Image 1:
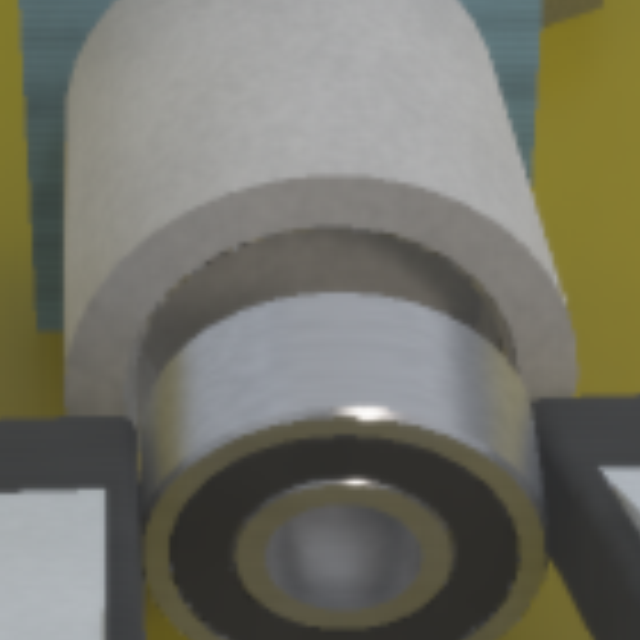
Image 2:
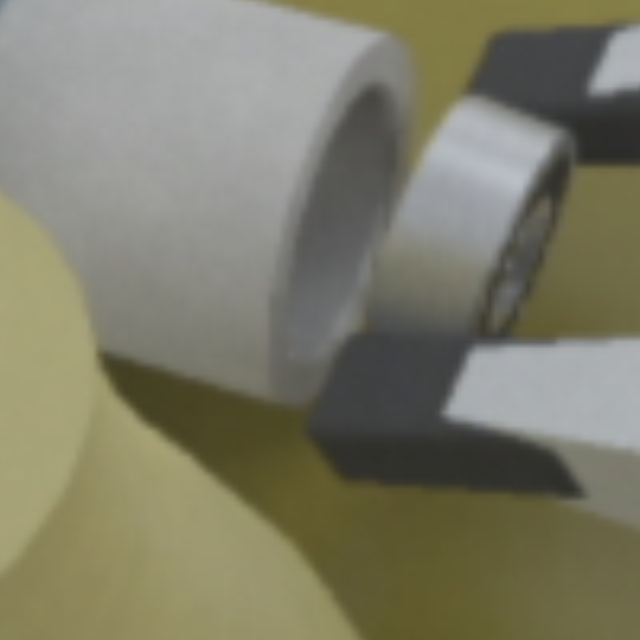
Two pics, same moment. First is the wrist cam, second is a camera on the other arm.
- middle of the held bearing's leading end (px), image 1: [337, 435]
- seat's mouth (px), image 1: [321, 388]
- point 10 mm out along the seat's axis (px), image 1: [340, 519]
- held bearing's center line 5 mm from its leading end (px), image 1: [341, 511]
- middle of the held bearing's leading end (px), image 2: [423, 225]
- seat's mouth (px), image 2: [344, 224]
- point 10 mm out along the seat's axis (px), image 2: [467, 259]
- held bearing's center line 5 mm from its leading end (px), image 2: [485, 250]
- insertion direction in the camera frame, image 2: [-0.92, -0.29, 0.27]
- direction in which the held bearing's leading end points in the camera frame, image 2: [-0.90, -0.39, 0.21]
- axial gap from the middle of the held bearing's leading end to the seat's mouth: 6.6 mm
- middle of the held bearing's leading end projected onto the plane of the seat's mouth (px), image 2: [342, 202]
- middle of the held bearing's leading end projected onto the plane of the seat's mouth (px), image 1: [324, 352]
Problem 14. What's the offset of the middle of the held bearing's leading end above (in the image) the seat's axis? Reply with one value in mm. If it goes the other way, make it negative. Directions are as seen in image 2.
1.5
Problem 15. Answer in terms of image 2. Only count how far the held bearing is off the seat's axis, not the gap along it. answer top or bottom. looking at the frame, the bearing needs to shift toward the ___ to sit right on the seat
bottom
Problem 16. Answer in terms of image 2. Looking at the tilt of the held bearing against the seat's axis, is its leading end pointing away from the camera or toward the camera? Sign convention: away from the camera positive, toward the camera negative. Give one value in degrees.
-3
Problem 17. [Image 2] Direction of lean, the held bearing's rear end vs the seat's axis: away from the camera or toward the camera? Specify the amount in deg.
away, 3°
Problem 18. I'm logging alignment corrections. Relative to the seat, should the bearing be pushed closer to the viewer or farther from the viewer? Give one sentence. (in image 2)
It should be pushed farther from the viewer.
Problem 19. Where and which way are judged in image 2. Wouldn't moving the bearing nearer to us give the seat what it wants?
No
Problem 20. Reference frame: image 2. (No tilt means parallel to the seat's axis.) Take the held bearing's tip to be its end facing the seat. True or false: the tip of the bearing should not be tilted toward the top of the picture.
True
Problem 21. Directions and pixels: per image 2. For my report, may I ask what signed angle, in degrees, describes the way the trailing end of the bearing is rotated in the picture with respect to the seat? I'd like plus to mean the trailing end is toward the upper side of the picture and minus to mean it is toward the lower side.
-6°
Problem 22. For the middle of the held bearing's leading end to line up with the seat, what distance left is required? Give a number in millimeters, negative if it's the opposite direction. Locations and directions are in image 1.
0.5
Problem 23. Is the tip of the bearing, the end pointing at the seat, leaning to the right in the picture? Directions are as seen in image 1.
Yes
